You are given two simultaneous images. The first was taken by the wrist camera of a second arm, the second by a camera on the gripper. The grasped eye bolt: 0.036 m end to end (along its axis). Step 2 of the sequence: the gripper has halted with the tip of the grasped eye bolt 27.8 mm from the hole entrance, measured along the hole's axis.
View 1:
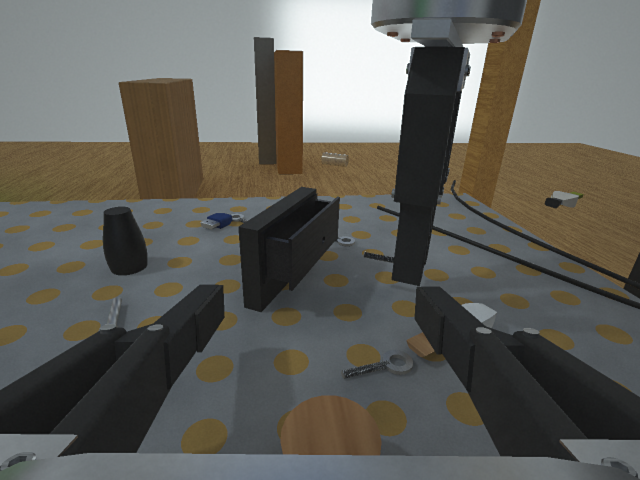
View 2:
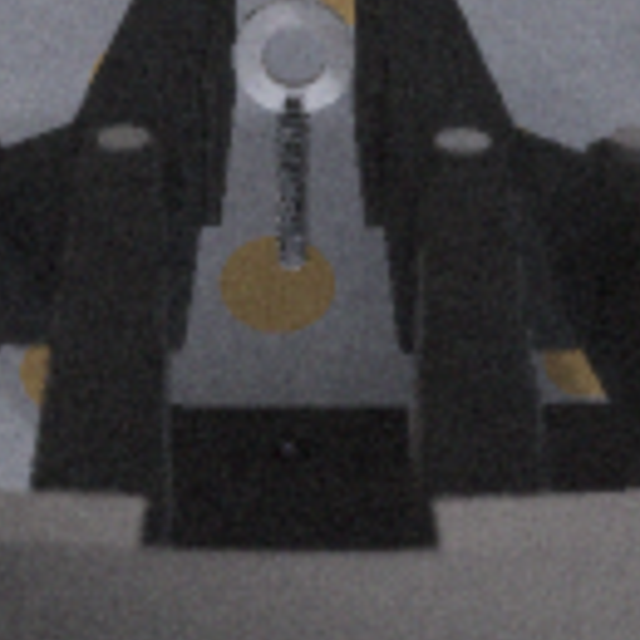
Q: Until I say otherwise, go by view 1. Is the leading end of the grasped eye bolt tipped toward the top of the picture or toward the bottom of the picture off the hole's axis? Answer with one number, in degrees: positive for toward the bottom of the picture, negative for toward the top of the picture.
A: 0.0
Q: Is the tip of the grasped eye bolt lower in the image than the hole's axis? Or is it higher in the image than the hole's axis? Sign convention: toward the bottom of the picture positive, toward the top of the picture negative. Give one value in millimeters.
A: 4.1
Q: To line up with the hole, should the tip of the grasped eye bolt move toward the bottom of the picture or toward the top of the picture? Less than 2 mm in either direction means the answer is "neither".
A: Up
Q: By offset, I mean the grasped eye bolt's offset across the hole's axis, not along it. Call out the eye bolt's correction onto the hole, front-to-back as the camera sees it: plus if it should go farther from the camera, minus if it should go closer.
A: -2.1 mm
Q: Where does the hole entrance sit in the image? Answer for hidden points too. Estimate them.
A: (323, 239)
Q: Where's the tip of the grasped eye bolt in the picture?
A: (364, 254)
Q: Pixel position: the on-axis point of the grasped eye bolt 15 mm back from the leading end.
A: (387, 259)
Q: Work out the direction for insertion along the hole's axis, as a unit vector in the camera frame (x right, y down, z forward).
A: [-0.93, -0.18, 0.32]
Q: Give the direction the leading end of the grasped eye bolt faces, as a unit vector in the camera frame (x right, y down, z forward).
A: [-0.93, -0.18, 0.32]
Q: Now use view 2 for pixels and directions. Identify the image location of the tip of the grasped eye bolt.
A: (292, 261)
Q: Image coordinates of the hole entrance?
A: (290, 453)
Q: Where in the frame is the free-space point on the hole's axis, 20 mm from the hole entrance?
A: (291, 331)
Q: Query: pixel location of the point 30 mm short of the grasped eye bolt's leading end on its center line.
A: (294, 44)
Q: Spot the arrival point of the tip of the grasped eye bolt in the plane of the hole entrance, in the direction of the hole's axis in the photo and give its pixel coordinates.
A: (290, 433)
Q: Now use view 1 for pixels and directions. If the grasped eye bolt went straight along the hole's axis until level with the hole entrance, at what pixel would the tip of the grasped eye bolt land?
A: (323, 246)
